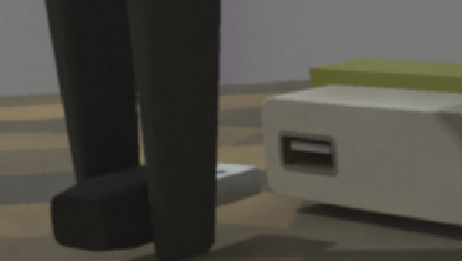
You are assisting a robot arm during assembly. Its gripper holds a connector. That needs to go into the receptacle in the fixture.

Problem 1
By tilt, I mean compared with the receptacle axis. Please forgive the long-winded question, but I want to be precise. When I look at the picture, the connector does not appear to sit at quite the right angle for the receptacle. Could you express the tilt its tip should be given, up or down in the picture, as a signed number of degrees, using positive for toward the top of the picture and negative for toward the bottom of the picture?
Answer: -2°

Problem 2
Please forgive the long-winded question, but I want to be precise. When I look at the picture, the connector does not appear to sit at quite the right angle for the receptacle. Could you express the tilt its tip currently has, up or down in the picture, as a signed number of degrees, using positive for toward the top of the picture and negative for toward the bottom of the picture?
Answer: +2°

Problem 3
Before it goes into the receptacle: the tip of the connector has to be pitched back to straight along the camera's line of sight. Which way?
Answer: Toward the lens

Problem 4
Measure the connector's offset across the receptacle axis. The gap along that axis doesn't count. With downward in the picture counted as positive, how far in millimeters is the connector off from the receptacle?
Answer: +1.0 mm

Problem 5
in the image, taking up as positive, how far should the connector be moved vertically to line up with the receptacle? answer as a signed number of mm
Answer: +1.0 mm
